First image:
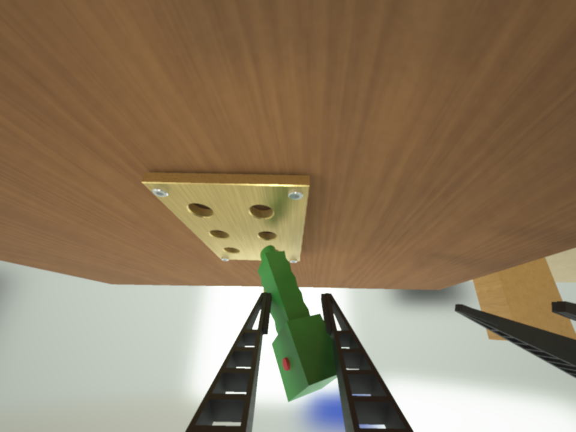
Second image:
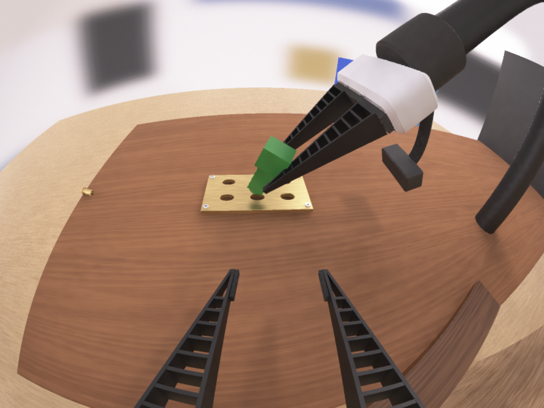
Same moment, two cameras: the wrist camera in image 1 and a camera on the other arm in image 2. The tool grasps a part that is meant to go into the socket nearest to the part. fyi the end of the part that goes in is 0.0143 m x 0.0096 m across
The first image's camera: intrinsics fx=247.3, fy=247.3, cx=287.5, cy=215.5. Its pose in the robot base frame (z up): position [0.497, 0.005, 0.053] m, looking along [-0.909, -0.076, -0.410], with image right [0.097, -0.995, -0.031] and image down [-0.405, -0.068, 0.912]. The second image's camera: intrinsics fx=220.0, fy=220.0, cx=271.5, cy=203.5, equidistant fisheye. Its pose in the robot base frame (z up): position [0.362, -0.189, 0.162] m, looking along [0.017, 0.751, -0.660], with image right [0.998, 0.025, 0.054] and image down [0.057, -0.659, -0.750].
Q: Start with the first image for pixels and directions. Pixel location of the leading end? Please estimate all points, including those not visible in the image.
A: x=267, y=252
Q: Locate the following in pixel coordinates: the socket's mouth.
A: x=267, y=236
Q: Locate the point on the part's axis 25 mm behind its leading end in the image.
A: x=280, y=287
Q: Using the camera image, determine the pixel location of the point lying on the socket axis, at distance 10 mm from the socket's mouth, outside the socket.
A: x=266, y=251
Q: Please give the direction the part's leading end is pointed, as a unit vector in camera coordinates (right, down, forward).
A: [-0.34, -0.70, 0.63]
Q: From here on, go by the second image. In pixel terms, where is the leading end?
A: x=254, y=190
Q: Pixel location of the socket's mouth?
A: x=257, y=196
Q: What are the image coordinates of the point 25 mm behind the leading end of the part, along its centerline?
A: x=261, y=178
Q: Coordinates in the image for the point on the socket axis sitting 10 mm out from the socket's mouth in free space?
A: x=257, y=189
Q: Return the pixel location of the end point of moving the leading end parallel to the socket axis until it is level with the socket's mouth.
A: x=254, y=196
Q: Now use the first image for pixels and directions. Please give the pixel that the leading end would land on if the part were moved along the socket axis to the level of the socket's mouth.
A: x=268, y=237
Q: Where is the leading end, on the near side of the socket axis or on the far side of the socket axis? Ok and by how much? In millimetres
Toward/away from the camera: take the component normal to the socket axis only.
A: 3.3 mm to the far side
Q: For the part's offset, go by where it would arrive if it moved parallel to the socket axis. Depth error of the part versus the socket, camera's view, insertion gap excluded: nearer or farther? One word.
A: farther
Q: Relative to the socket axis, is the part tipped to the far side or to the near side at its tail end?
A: Near side
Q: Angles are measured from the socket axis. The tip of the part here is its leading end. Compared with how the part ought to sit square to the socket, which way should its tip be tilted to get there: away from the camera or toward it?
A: Toward it
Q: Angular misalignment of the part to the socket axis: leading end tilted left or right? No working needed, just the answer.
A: Left
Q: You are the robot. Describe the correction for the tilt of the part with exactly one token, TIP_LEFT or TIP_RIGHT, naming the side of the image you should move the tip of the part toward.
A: TIP_RIGHT
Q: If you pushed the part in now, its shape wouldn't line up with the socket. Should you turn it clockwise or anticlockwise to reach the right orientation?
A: Turn it anticlockwise.
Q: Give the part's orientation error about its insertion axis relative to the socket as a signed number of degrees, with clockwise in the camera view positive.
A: 22°
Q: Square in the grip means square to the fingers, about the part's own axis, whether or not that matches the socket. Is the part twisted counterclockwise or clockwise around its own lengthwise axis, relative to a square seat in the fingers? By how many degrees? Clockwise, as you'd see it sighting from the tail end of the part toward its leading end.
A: 19° clockwise
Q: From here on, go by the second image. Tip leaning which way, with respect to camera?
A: Away from the camera.
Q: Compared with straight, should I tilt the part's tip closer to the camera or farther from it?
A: Closer to the camera.
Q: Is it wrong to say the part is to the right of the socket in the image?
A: Yes
